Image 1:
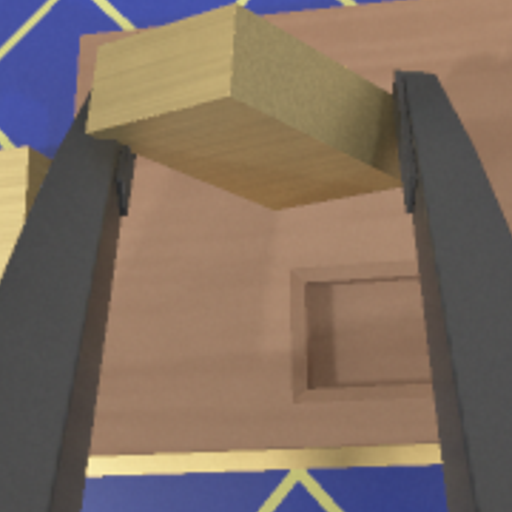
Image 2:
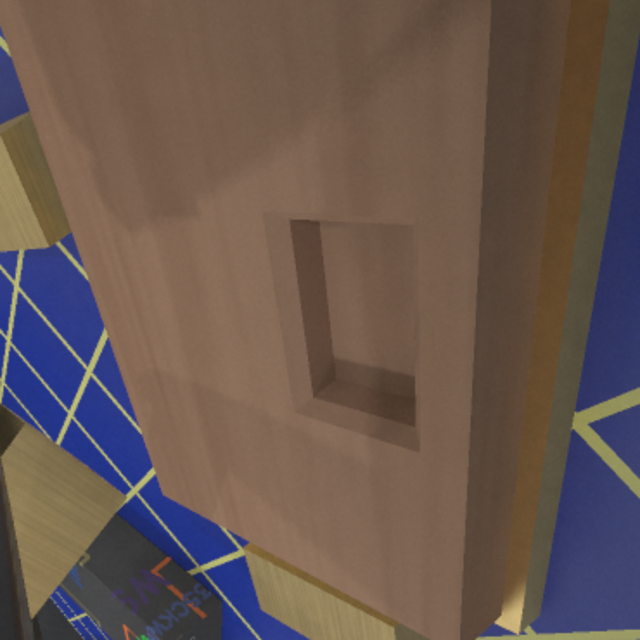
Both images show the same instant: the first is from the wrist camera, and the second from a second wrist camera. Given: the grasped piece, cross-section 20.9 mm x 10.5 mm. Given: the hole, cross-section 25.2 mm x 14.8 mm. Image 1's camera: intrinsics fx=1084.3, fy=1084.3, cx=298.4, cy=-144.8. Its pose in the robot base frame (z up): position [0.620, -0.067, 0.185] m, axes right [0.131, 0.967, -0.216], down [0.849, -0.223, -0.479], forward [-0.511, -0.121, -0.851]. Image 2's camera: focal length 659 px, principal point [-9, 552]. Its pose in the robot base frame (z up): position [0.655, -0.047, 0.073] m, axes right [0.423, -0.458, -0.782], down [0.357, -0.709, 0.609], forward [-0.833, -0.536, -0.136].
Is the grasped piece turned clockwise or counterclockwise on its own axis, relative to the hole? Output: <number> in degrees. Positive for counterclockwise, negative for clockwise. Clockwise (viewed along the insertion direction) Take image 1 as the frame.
-1
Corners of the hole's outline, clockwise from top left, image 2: [277, 227], [399, 235], [405, 436], [303, 405]
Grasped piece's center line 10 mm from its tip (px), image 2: [14, 507]
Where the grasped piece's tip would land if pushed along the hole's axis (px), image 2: [232, 315]
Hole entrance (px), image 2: [343, 335]
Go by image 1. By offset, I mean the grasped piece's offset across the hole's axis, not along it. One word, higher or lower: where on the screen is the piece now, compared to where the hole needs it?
higher
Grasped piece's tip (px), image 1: [340, 158]
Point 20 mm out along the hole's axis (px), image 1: [364, 312]
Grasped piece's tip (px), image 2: [59, 447]
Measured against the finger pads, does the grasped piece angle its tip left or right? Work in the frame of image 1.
Right
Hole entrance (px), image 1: [386, 328]
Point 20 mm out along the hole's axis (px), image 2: [218, 434]
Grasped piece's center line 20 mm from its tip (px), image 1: [243, 110]
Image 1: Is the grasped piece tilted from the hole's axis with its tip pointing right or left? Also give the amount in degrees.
24° right
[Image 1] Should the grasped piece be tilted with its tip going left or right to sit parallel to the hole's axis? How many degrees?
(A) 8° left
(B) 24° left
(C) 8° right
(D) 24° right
B
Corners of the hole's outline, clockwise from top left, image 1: [301, 280], [467, 269], [478, 380], [304, 388]
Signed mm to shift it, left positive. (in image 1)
-1 mm
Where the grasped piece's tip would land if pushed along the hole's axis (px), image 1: [377, 206]
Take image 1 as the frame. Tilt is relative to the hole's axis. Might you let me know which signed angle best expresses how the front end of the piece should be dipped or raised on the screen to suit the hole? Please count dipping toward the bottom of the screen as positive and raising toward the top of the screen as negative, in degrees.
-5°
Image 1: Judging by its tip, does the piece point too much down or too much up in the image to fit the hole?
down
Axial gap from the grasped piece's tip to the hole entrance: 31 mm
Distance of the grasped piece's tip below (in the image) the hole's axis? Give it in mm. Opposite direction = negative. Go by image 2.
-11
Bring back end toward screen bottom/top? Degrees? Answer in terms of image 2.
Toward screen top, 15°
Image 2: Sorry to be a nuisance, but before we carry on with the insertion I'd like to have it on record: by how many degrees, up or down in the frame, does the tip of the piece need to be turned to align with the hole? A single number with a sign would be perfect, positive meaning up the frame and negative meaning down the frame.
-15°
